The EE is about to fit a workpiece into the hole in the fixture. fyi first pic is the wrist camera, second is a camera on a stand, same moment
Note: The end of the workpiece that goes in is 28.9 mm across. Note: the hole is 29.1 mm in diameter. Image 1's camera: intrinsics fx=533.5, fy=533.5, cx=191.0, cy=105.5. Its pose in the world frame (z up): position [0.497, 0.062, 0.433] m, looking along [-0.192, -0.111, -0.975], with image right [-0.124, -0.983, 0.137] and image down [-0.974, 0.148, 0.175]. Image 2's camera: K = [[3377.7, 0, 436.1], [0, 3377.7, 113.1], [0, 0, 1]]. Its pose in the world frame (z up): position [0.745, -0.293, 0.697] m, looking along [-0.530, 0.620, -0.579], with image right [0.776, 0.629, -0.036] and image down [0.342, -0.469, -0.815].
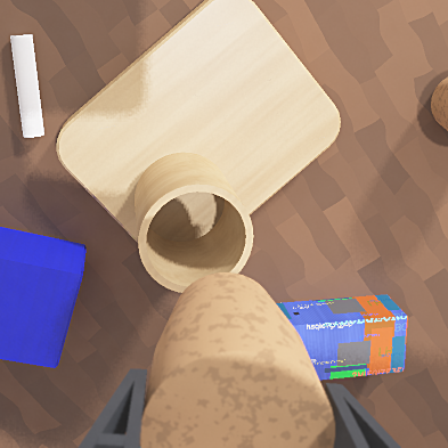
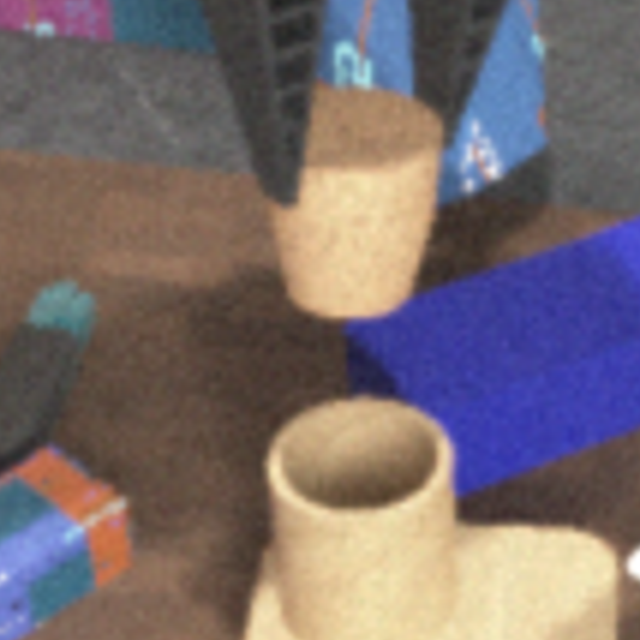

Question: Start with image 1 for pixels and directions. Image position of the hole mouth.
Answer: [196, 240]

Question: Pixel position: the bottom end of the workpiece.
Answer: [224, 319]

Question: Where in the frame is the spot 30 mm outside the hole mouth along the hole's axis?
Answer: [215, 294]

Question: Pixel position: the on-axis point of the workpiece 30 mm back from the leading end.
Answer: [237, 431]

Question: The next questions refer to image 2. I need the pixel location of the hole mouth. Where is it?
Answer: [359, 458]

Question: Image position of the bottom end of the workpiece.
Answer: [348, 284]

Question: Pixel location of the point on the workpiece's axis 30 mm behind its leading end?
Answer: [353, 135]

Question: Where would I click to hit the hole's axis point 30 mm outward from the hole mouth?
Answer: [351, 330]

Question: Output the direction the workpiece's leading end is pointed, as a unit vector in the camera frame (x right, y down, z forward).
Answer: [-0.04, 0.87, 0.49]

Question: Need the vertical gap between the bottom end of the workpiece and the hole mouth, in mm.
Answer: 40.4 mm

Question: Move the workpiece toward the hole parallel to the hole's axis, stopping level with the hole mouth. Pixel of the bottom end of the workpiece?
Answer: [359, 458]

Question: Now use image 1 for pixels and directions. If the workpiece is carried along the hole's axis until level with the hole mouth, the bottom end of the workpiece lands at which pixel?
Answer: [196, 240]

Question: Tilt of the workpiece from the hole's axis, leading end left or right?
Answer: right

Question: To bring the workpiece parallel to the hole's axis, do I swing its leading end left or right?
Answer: left

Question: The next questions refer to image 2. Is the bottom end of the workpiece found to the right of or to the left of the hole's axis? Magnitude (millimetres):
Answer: 0.0 mm
